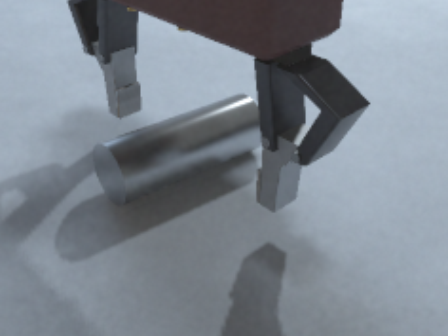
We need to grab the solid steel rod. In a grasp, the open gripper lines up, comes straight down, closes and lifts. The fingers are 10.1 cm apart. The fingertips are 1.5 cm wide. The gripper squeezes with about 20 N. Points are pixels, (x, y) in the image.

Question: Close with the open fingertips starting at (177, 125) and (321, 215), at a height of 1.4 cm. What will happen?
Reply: It's held firmly, and lifts cleanly.
